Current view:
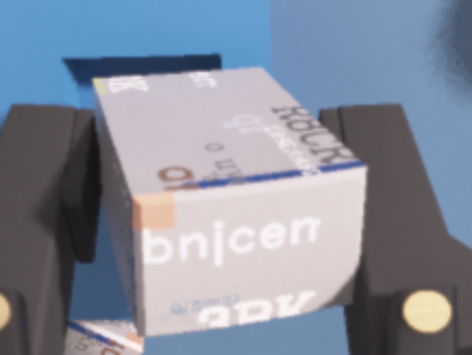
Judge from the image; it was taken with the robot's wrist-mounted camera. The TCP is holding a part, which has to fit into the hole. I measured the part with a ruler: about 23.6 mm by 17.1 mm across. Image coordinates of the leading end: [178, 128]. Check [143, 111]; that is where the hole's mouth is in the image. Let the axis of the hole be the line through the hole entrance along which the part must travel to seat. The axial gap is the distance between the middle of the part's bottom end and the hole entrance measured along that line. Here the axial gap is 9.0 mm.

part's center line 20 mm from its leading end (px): [213, 190]
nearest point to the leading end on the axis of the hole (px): [138, 133]
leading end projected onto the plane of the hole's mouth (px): [180, 106]

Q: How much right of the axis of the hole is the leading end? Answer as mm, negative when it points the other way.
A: 5.4

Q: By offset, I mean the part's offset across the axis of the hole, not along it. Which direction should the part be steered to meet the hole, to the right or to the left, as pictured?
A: It should be steered to the left.

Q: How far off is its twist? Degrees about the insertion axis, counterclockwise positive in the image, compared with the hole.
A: -2

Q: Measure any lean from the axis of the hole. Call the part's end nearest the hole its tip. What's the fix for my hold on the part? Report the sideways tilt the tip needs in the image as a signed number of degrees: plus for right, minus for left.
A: 14°

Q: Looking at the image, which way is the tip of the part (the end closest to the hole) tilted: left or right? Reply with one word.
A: left

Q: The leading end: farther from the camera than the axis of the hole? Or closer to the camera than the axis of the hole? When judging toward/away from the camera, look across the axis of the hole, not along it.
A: closer
